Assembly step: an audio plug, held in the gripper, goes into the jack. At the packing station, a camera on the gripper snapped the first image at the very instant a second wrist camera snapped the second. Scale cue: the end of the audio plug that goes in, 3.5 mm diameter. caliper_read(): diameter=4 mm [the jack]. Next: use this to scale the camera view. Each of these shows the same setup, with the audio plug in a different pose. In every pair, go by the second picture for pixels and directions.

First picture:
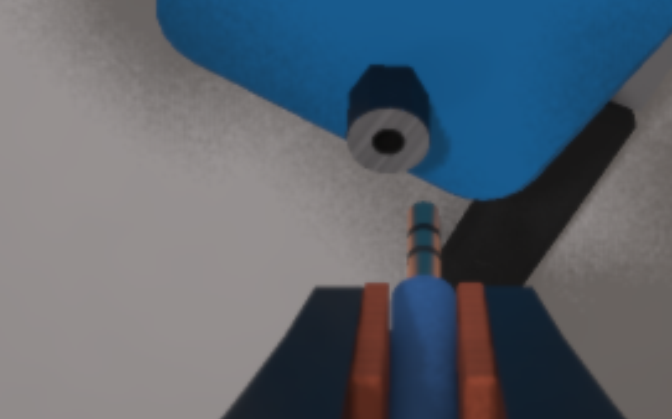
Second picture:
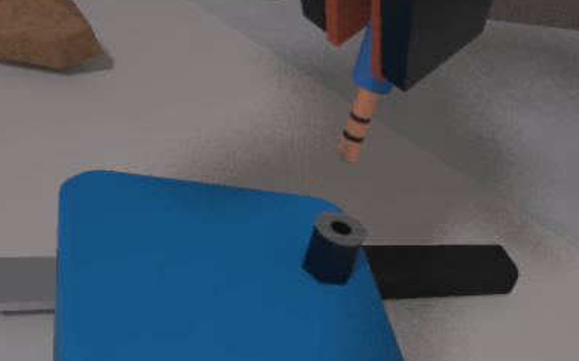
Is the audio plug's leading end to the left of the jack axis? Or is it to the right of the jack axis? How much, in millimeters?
3.1 mm left

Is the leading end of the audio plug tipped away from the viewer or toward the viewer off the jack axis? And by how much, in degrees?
0.4° away

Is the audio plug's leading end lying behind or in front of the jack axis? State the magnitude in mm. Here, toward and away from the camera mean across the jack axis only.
2.7 mm behind

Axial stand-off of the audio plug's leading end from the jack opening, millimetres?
11.8 mm

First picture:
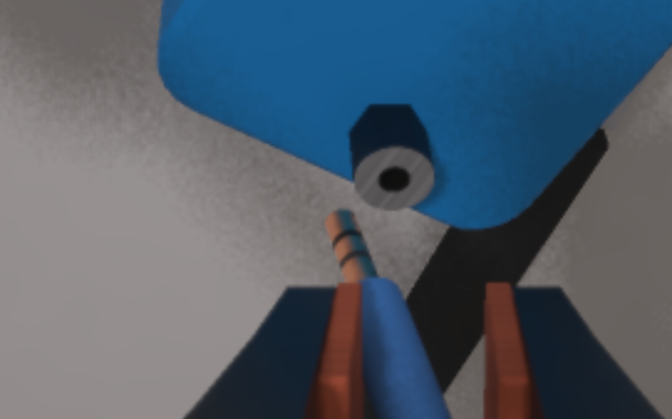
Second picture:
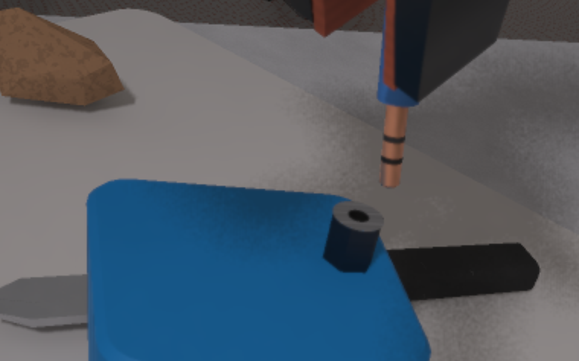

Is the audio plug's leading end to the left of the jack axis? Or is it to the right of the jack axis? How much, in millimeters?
3.7 mm right

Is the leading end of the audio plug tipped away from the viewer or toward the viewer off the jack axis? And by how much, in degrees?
4.8° toward

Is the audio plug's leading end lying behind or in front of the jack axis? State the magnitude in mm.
7.3 mm in front

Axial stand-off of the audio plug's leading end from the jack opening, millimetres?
11.4 mm

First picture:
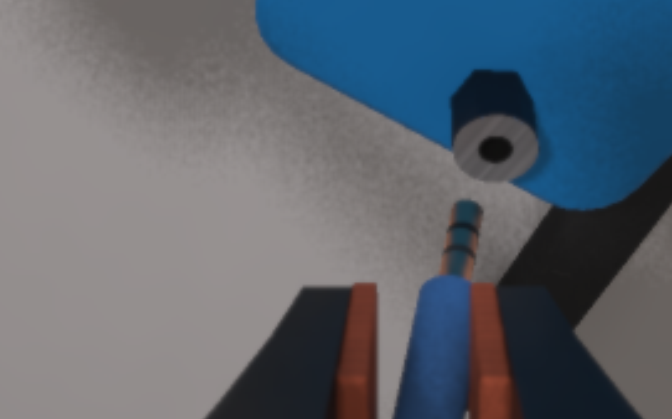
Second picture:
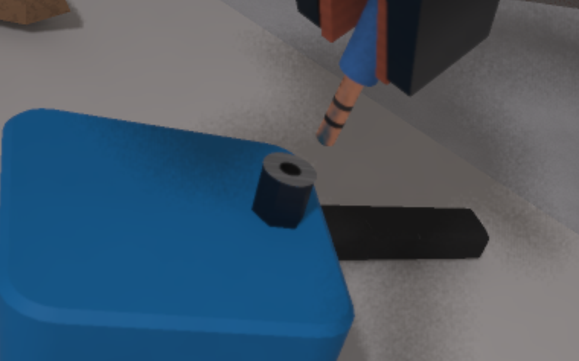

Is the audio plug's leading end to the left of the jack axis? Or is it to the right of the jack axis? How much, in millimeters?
4.1 mm right

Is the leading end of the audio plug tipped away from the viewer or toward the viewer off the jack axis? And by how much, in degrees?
3.8° away

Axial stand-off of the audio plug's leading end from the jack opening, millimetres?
7.3 mm

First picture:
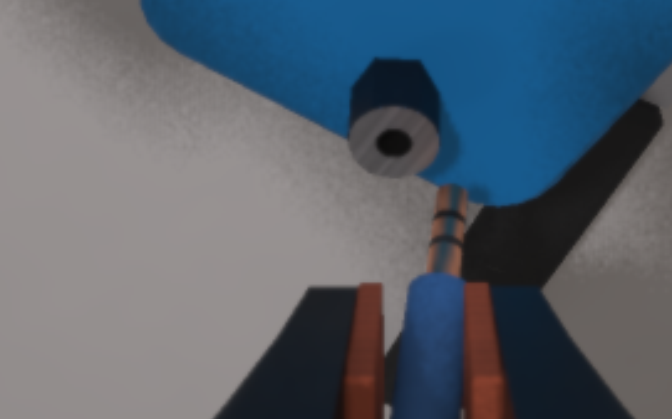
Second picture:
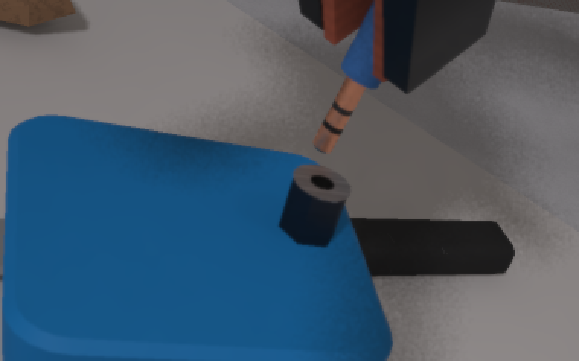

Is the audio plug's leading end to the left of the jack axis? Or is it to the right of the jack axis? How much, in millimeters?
1.9 mm left

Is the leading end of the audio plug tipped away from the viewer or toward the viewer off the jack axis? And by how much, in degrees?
3.3° toward

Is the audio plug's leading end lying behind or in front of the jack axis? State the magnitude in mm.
8.6 mm behind

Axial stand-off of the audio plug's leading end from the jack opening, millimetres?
0.8 mm

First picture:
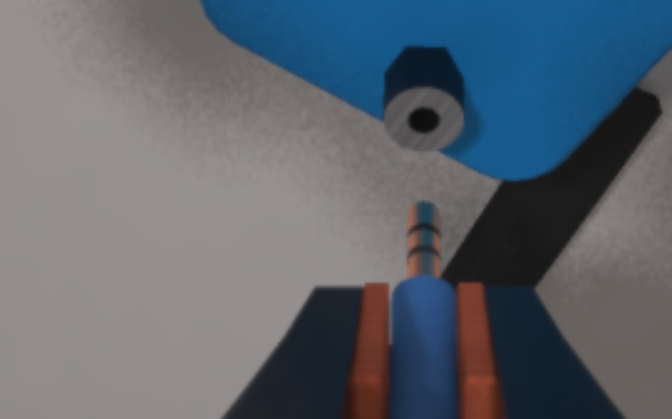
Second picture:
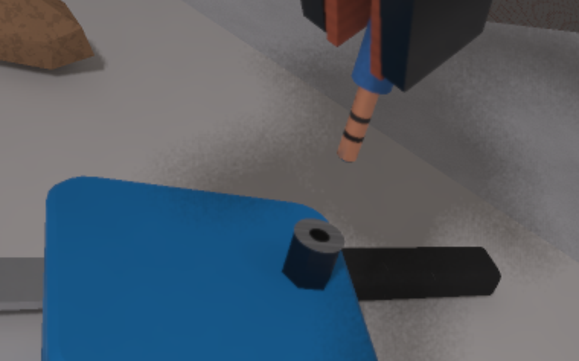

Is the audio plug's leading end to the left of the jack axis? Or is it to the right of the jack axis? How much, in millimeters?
0.0 mm

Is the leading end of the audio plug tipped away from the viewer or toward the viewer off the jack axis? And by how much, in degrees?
0.0°

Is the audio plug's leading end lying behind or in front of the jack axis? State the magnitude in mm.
0.0 mm

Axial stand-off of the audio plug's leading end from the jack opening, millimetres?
16.7 mm
